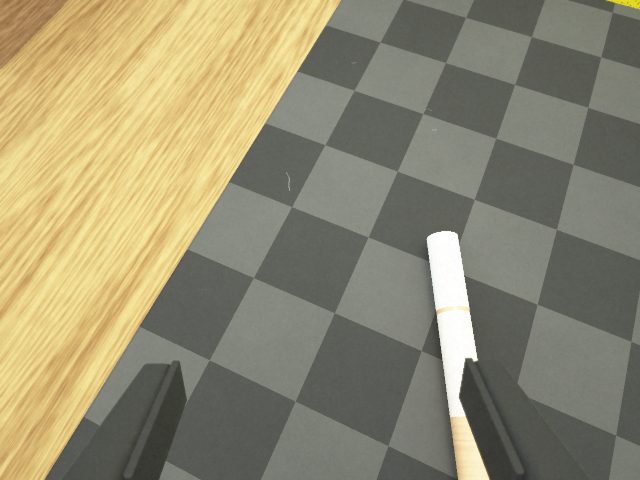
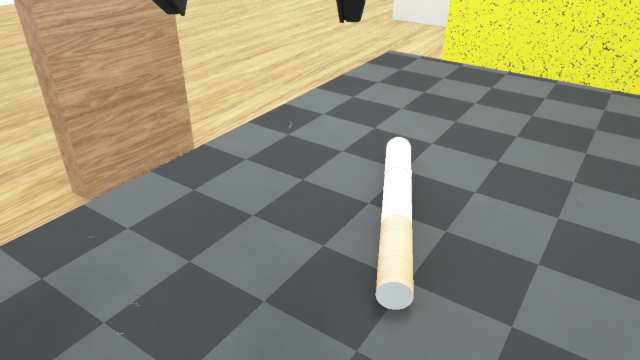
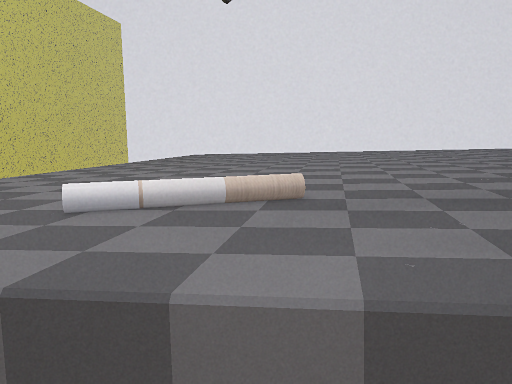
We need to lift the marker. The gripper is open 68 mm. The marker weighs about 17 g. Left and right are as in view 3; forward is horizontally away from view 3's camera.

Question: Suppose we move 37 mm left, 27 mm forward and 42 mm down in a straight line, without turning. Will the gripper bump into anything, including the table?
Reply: No
